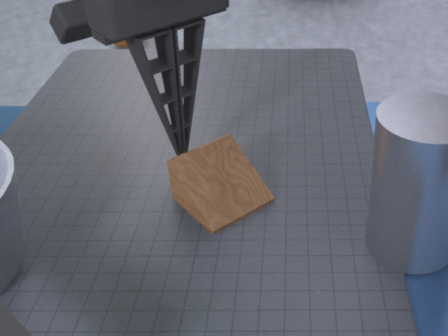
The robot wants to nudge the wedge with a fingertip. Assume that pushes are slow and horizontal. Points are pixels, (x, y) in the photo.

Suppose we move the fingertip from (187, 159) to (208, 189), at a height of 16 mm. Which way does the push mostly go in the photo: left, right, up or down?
down

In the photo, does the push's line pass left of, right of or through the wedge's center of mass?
Left of it

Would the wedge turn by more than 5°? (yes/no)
yes
